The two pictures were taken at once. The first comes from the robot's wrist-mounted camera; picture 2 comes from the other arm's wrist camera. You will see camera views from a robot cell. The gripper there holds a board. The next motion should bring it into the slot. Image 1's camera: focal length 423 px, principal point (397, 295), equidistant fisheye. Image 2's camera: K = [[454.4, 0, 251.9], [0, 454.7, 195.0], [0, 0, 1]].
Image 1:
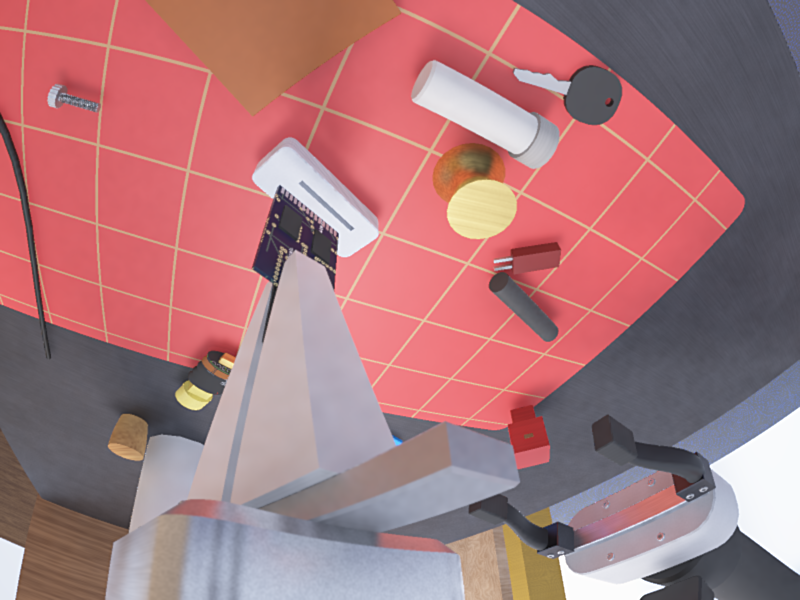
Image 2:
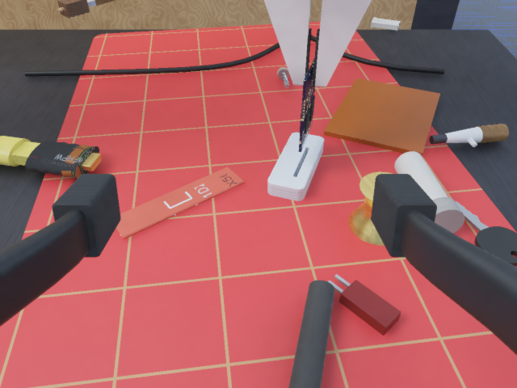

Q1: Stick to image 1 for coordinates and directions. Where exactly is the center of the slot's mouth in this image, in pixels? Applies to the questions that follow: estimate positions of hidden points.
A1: (327, 206)
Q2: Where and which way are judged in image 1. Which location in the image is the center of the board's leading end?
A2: (309, 210)
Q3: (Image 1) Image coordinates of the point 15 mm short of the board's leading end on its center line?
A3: (304, 235)
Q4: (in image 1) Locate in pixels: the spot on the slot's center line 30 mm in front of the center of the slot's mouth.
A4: (320, 255)
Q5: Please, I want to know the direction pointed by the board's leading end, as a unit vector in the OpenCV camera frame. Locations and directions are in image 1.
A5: [-0.05, -0.71, 0.70]
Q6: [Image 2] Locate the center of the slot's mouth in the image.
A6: (301, 161)
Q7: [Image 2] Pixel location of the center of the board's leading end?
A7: (305, 138)
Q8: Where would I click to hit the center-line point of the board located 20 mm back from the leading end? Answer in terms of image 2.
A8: (307, 108)
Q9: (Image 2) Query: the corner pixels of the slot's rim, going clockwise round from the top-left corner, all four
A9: (306, 147), (309, 147), (296, 177), (292, 176)
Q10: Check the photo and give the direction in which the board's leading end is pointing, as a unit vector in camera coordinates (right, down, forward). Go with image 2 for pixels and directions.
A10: [0.01, 0.76, 0.65]
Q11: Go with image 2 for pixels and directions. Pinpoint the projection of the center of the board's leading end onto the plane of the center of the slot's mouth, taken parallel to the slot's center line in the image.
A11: (304, 153)
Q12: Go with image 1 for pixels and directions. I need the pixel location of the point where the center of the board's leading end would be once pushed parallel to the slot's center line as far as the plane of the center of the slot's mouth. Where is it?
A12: (312, 194)
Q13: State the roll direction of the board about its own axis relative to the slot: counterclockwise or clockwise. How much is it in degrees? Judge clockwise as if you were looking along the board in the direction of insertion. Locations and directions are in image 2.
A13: 2 deg counterclockwise
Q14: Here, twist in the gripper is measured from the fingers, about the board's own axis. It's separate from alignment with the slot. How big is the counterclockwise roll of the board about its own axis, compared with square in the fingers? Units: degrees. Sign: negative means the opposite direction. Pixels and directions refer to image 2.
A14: -8
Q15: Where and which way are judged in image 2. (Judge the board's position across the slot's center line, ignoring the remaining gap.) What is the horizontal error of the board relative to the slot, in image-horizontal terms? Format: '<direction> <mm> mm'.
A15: right 1.3 mm
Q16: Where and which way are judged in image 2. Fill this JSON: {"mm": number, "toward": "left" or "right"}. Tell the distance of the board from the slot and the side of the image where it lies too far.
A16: {"mm": 1.3, "toward": "right"}
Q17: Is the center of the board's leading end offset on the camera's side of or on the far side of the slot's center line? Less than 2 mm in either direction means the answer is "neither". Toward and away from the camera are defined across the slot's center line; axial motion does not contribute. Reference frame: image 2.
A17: Far side
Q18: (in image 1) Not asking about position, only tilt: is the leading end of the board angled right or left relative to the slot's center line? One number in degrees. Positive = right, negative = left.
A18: 0
